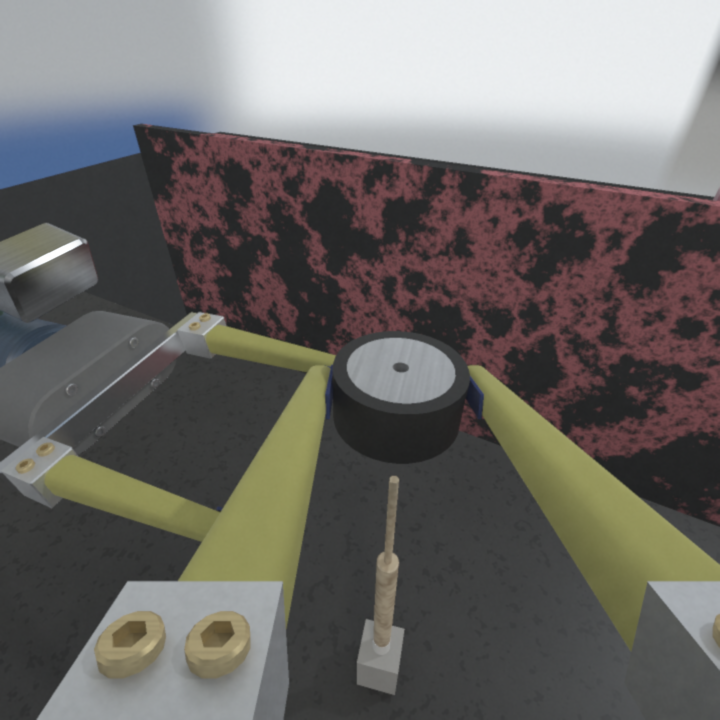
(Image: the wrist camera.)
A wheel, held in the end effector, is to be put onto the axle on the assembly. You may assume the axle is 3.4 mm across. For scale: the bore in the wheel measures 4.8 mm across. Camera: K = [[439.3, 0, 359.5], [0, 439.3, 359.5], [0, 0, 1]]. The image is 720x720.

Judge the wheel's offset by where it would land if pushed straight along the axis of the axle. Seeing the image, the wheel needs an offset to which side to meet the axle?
The right
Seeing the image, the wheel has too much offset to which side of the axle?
The left
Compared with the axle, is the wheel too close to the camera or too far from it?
Too far
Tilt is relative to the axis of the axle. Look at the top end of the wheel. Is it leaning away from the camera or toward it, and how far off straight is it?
Away from the camera, 2 degrees
